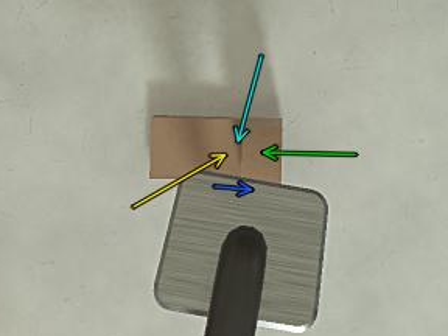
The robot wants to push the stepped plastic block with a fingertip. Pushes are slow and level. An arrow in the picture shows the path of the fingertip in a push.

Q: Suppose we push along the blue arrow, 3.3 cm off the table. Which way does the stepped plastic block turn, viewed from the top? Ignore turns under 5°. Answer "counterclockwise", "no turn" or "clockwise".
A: counterclockwise
